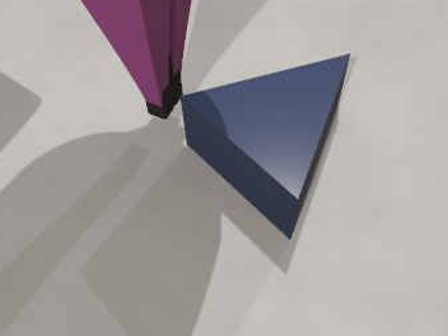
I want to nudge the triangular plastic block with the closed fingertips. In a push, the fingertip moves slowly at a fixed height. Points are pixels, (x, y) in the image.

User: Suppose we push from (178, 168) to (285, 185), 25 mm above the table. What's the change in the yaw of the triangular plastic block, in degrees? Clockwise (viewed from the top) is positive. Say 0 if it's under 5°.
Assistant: -23
